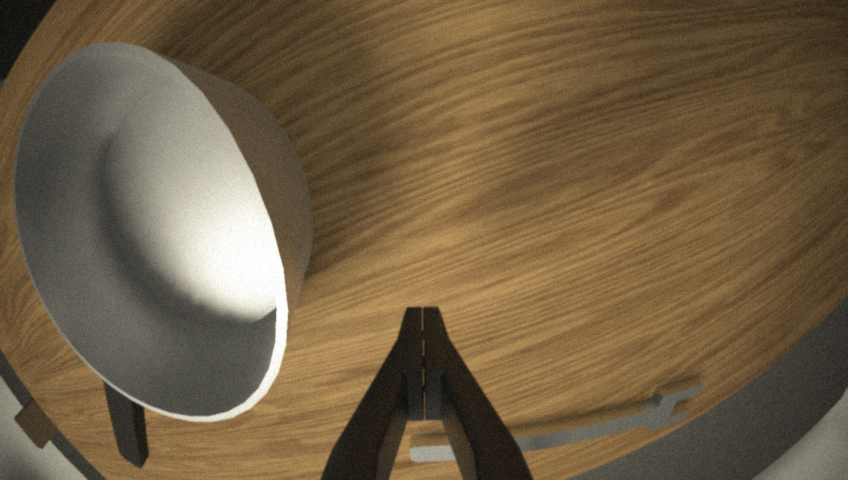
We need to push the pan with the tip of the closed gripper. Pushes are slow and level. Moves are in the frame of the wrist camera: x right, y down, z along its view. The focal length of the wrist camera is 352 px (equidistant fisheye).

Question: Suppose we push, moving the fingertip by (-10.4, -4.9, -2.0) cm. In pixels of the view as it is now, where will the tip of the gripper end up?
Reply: (150, 199)

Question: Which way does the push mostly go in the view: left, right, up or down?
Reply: left

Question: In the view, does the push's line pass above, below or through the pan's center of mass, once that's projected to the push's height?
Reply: Above it

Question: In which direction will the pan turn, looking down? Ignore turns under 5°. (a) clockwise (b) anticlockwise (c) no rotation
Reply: b

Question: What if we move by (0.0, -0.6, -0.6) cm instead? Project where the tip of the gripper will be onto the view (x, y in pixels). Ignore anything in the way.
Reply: (422, 320)
